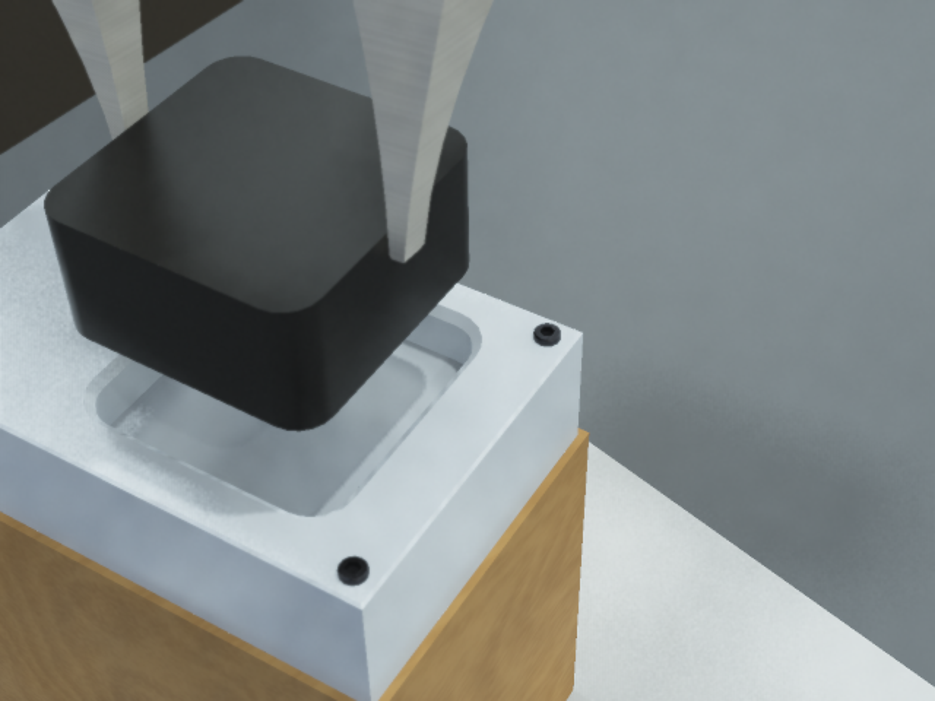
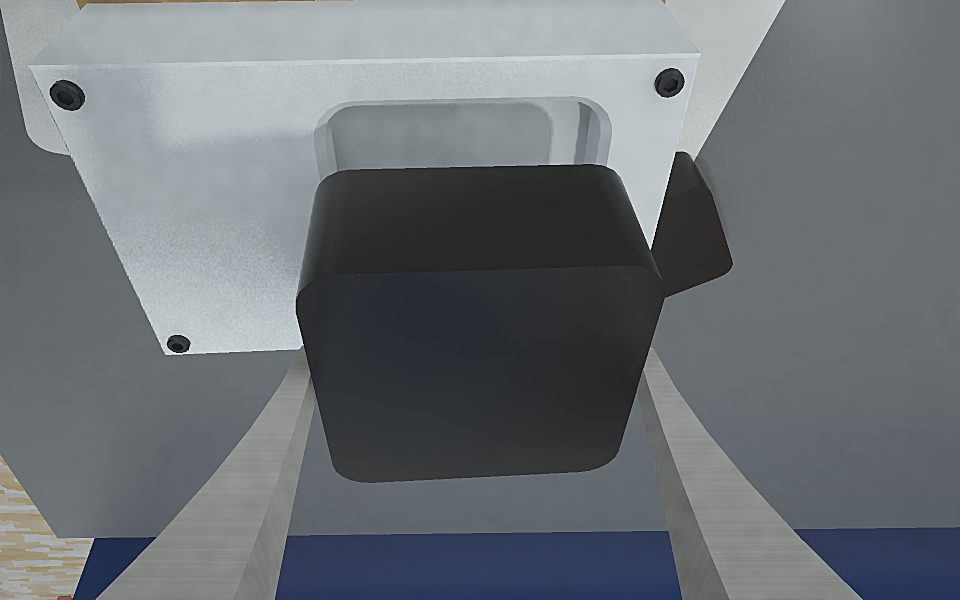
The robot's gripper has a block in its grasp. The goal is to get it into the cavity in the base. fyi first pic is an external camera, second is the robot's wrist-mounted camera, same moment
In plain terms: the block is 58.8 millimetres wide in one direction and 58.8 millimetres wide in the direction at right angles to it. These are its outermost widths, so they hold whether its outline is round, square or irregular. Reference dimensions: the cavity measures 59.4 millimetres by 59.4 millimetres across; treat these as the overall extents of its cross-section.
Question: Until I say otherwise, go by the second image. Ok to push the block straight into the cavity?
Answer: Yes. It's lined up and straight, so guide it straight in.
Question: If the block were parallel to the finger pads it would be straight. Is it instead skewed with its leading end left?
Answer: yes
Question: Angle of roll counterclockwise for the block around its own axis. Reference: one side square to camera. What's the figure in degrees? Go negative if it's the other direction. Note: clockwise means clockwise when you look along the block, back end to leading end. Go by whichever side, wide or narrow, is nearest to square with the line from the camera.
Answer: -5
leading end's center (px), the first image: (275, 289)
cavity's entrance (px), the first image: (286, 366)
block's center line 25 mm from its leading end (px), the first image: (261, 187)
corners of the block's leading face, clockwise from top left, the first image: (57, 325), (246, 162), (483, 254), (309, 442)
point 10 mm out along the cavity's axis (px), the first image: (281, 331)
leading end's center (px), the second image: (470, 285)
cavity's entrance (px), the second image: (464, 223)
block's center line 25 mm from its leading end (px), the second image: (478, 376)
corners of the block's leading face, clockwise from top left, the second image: (308, 170), (630, 163), (587, 368), (347, 379)
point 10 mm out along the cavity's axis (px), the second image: (467, 250)
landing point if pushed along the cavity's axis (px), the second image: (464, 224)
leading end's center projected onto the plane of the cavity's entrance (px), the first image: (285, 367)
